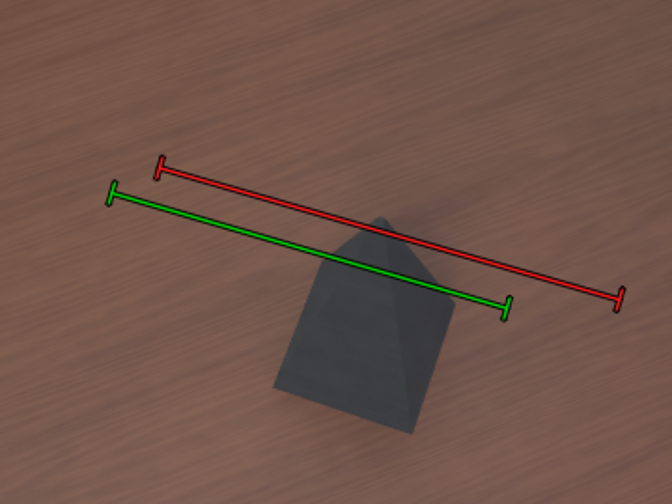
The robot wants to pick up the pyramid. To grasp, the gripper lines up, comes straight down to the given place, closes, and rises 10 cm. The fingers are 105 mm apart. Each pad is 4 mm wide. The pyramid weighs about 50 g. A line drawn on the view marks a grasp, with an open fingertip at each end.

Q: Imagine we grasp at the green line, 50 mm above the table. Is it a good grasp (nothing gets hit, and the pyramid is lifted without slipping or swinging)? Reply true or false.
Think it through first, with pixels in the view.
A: Open fingertips: (111, 193) and (506, 308)
Way in: clear.
The fingers overlap it by 26 mm from their tips.
Width at the pads: 16 mm
Once gripped, the pads press on it about 15° from head-on.
Weight: about 50 g
Center of mass: (368, 321), 1 mm horizontally from the middle of where it's gripped
The pads can hold that.
Answer: true
